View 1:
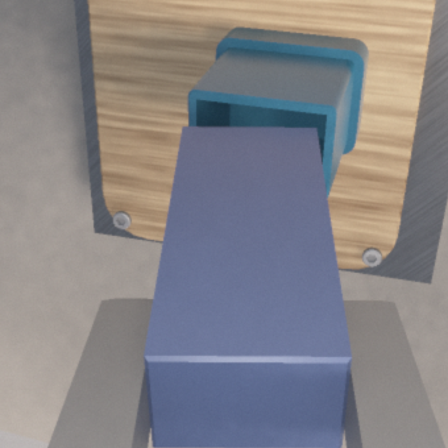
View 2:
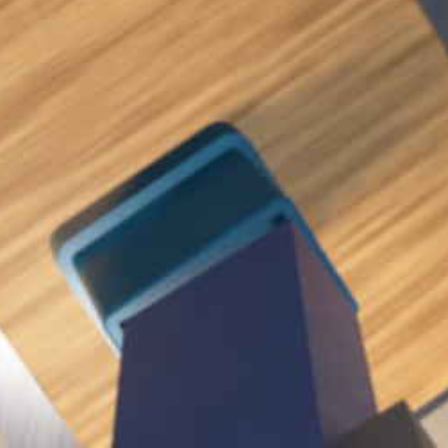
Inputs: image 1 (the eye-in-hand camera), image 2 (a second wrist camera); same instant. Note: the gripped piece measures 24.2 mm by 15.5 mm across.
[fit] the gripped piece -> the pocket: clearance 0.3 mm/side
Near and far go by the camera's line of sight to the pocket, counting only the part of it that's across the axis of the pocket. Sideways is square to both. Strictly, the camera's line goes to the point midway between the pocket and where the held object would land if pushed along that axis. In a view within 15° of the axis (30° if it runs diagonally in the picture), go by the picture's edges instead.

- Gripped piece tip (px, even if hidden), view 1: (249, 164)
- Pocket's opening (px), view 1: (258, 147)
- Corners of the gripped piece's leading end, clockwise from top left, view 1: (185, 128), (313, 129), (309, 199), (188, 198)
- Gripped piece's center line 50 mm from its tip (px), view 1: (248, 334)
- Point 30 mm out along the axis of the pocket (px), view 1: (218, 220)
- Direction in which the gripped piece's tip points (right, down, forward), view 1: [0.00, -0.59, 0.81]
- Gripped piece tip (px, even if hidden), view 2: (241, 317)
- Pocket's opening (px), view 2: (233, 317)
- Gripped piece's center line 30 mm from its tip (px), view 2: (247, 431)
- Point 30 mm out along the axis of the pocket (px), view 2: (296, 403)
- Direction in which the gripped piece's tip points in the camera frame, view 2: [-0.01, -0.24, 0.97]
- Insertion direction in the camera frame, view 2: [-0.22, -0.15, 0.96]
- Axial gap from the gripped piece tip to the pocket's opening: 4.9 mm
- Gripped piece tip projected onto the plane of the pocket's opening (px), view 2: (232, 304)
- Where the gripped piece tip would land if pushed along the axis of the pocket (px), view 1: (255, 154)

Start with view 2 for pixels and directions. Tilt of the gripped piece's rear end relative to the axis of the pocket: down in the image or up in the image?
Down

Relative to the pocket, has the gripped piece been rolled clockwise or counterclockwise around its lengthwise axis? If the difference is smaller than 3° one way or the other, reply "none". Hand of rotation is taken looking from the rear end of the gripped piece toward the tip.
none

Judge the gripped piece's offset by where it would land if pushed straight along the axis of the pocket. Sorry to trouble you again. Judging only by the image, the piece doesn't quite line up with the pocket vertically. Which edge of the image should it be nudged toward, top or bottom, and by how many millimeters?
Bottom, 1.6 mm

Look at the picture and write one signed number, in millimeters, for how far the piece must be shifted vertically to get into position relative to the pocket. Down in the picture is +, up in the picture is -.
+1.6 mm
